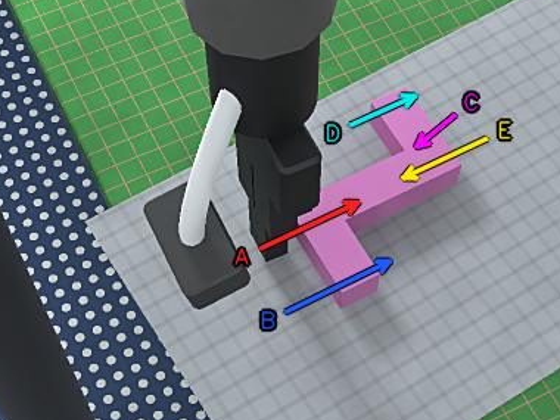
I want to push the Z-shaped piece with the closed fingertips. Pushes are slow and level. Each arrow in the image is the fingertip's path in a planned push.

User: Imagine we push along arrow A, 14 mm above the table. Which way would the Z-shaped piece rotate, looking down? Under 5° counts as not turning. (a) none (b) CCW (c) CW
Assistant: a
